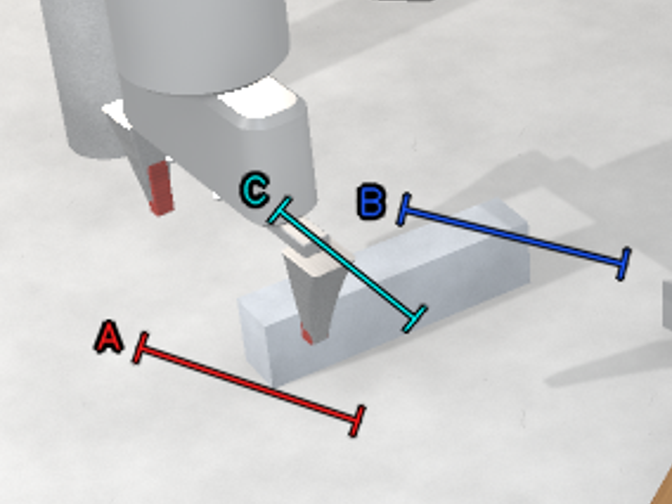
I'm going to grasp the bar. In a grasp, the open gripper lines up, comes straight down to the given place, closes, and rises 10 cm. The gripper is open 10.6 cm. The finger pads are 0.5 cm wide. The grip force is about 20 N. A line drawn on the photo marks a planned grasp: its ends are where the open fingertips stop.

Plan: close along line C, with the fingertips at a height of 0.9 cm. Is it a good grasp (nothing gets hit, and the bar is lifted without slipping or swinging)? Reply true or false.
true
